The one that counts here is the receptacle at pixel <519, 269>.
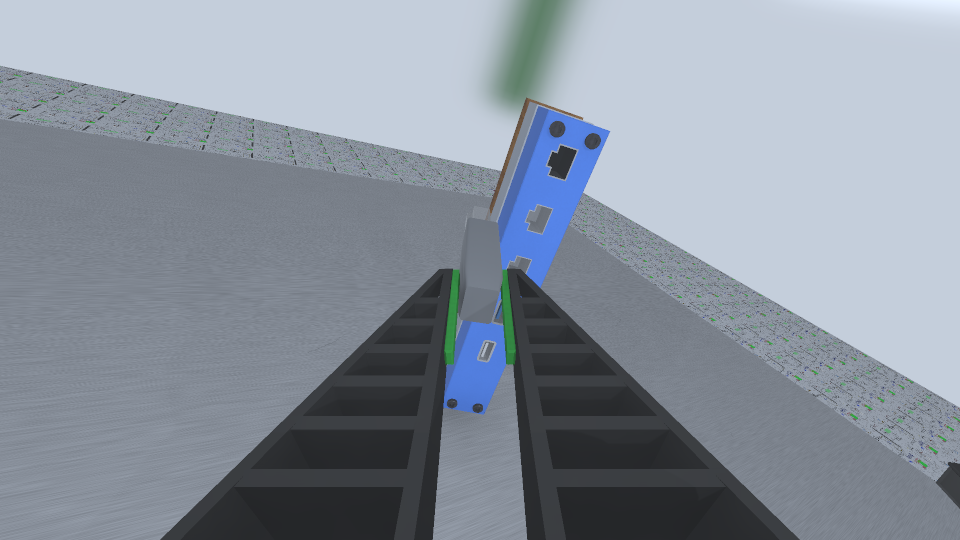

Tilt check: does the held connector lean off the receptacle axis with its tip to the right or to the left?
Right
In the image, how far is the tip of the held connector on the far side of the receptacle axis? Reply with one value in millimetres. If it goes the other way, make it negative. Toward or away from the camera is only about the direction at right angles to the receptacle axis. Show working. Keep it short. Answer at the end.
Tip at [479, 219], receptacle at [519, 269]
Gap along the axis ≈ 5.2 mm
Pushed straight in, it lands at [478, 215]
Its miss has a component of 61.9 px nearer to the camera
Scale that way ≈ 2.04 px/mm
Offset = 61.9 / 2.04 = 30.3 mm
Final answer: -30.3
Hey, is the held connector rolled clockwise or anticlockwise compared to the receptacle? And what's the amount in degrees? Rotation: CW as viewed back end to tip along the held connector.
Anticlockwise, 6 deg
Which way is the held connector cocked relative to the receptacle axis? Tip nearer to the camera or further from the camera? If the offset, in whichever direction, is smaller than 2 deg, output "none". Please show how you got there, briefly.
Tip at [479, 219]
50 mm back along its center line: [479, 293]
If it were straight, that would be at [487, 277]
The difference has a component of 14.2 px further from the camera
At about 2.89 px/mm, that's 14.2 / 2.89 = 4.9 mm
Its back end leans asin(4.9 / 50) = 6° that way, so its tip points nearer to the camera
Final answer: Nearer
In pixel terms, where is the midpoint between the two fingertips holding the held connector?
[479, 275]
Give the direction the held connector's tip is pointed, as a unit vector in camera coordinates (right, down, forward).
[0.00, -0.56, 0.83]
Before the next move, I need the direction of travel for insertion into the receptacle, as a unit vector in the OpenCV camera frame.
[-0.05, -0.47, 0.88]
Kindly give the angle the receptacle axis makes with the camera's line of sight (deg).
29 deg
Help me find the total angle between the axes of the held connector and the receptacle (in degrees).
7 deg
